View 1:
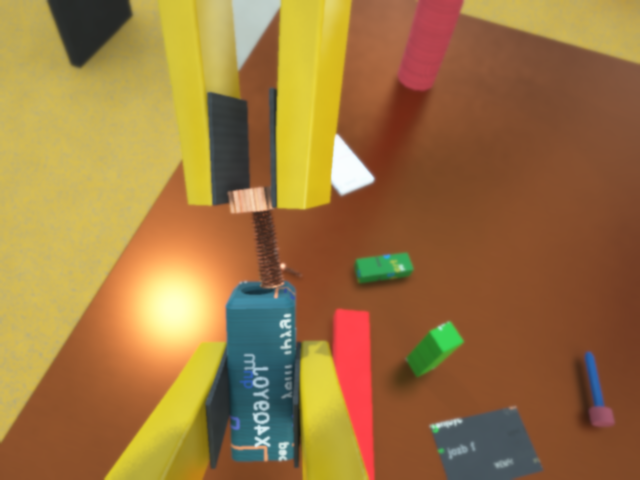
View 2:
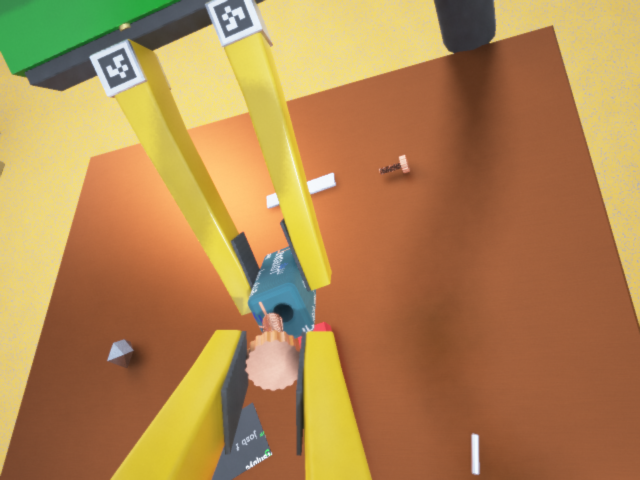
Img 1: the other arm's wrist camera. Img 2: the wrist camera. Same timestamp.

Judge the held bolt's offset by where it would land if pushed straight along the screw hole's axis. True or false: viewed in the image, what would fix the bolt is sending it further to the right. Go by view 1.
False
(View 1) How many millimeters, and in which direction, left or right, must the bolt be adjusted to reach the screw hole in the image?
4.8 mm, left
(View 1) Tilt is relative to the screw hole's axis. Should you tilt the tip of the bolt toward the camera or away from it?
away
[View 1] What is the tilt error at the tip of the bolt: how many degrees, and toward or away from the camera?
3° toward the camera
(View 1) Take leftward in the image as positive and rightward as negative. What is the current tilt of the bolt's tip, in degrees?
-7°
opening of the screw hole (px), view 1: (257,290)
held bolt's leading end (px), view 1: (272,285)
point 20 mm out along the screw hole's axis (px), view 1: (255,228)
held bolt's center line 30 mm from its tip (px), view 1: (258,192)
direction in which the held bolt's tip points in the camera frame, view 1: [0.13, 0.98, 0.13]
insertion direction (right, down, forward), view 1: [0.00, 0.98, 0.18]
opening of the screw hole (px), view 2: (282,314)
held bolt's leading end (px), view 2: (272,321)
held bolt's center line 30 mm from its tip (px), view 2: (274,363)
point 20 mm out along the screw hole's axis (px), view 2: (277,340)
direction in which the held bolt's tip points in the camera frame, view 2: [-0.13, -0.29, 0.95]
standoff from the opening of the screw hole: 1.3 mm
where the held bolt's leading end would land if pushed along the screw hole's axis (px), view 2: (272,319)
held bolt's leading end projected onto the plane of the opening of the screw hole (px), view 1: (272,289)
